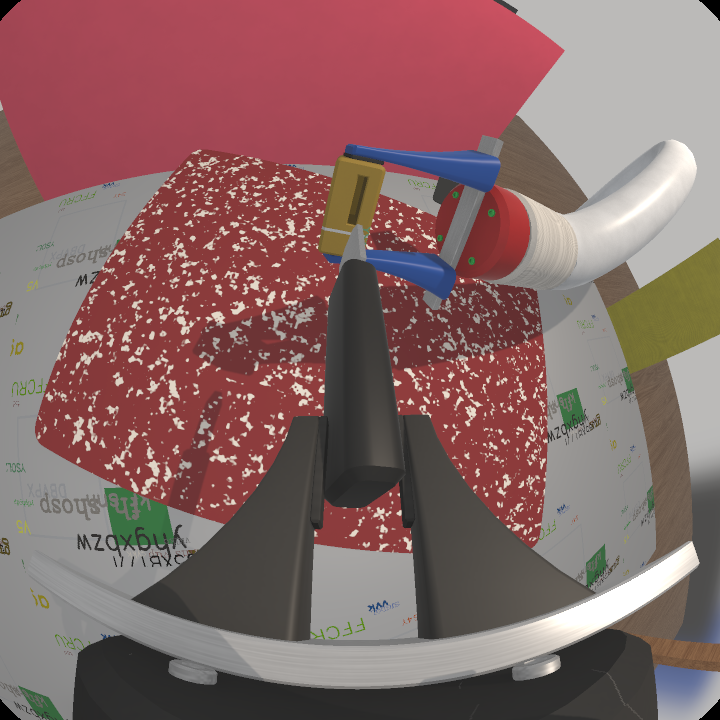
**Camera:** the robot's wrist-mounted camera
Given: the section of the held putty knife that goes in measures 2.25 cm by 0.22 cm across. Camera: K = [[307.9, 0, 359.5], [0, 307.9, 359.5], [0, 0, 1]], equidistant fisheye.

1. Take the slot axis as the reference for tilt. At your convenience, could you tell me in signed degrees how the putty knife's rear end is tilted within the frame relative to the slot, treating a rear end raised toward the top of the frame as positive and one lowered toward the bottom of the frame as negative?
-7°
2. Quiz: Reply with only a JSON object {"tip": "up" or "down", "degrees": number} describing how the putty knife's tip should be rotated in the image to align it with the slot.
{"tip": "down", "degrees": 7}
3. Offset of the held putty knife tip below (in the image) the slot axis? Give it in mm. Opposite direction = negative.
14.6
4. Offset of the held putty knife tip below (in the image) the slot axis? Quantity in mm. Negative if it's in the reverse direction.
14.6
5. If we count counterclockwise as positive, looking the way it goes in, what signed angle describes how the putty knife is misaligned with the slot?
-8°
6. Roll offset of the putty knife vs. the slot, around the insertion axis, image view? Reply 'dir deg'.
cw 8
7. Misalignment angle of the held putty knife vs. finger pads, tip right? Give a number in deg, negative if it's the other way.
-2
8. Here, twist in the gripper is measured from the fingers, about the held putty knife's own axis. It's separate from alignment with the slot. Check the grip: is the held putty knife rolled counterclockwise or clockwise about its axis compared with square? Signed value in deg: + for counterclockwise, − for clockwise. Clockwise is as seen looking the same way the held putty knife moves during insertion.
-22
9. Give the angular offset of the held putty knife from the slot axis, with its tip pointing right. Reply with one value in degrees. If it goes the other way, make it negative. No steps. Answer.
-1
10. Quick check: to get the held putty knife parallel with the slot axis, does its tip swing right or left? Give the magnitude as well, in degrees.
Right, 1°
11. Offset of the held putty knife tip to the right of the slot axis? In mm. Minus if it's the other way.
-3.7
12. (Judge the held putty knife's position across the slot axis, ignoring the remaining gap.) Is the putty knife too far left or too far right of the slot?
left
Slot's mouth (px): x=357, y=200
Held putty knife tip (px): x=349, y=239
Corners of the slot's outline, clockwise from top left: x=358, y=175, x=367, y=177, x=355, y=225, x=346, y=223
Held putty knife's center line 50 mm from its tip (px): x=352, y=307
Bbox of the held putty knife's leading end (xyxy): [344, 229, 355, 249]
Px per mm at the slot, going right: 2.1
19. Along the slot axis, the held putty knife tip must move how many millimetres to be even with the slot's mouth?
Unclear when looking along the axis: about 7 to 24 mm. A look from the side would settle it.
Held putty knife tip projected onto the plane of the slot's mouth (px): x=349, y=229
